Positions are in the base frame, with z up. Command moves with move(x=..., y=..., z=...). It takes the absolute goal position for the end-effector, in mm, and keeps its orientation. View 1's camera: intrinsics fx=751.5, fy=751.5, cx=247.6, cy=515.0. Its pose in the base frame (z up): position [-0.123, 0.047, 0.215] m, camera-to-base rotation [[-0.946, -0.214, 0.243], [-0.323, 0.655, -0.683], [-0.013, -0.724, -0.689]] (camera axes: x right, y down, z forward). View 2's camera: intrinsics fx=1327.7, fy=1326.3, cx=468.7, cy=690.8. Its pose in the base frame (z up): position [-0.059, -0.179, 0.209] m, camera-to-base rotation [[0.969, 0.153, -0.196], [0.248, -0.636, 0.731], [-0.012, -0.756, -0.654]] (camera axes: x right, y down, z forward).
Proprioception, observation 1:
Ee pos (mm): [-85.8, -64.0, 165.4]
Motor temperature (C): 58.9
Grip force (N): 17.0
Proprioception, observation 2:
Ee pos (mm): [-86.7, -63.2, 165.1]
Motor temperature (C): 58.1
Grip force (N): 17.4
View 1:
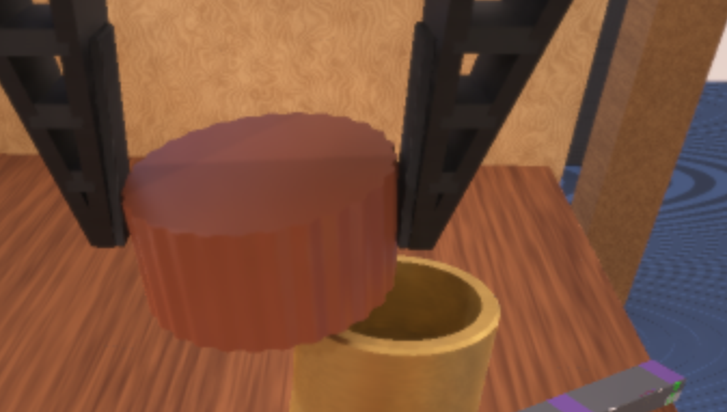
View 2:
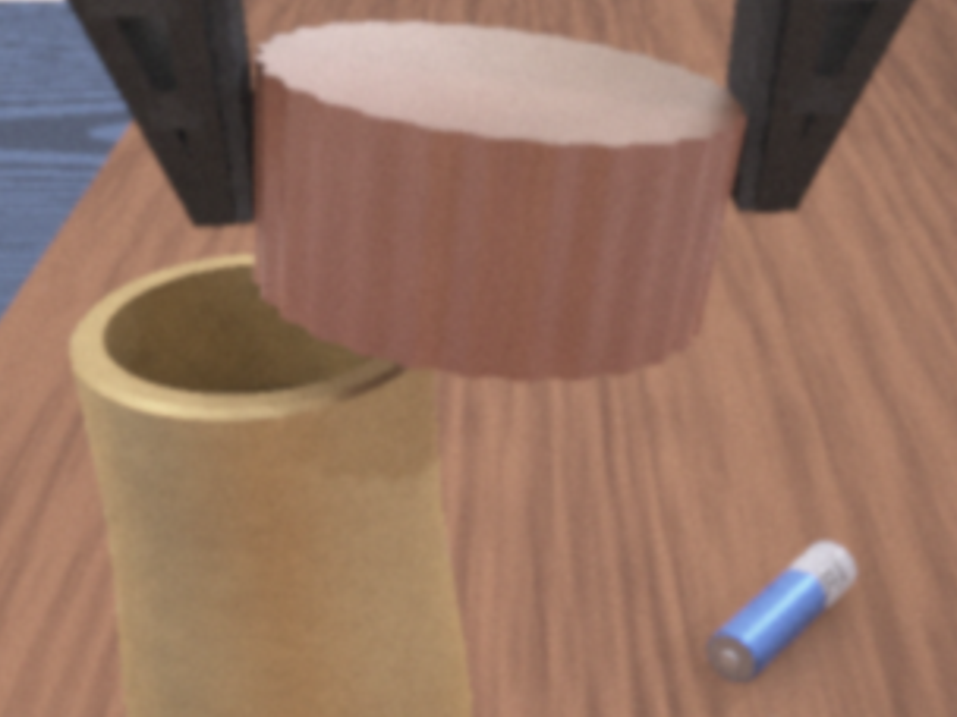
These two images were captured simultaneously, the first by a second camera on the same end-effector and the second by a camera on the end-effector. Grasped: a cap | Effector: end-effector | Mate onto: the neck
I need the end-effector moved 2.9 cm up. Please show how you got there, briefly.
Now at [-86.7, -63.2, 165.1]
Move by [0.0, 0.0, 29.0]
x: -86.7 + 0.0 = -86.7
y: -63.2 + 0.0 = -63.2
z: 165.1 + 29.0 = 194.1
Answer: move(x=-86.7, y=-63.2, z=194.1)
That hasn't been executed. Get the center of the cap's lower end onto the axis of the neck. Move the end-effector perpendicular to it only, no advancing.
move(x=-107.3, y=-68.8, z=165.1)
